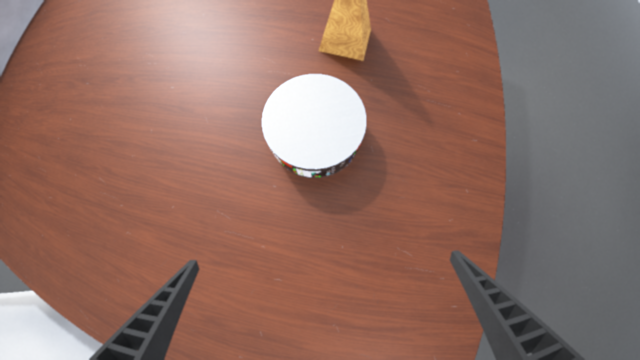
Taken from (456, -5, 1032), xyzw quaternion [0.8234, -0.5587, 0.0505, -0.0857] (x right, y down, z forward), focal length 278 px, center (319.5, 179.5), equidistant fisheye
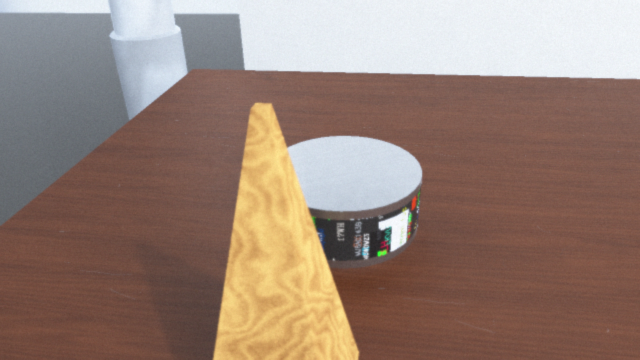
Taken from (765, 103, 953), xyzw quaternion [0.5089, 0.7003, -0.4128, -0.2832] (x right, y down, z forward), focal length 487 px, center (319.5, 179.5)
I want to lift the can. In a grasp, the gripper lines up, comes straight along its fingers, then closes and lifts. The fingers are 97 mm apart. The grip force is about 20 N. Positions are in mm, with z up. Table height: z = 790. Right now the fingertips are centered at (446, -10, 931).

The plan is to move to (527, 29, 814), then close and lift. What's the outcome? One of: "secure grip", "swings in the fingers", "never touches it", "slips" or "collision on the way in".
secure grip

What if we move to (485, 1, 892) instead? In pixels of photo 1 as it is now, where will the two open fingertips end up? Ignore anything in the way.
(240, 180) and (422, 174)

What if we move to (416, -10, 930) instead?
(178, 326) and (421, 326)

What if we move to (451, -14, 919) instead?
(223, 255) and (450, 245)

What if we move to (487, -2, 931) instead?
(221, 159) and (461, 151)
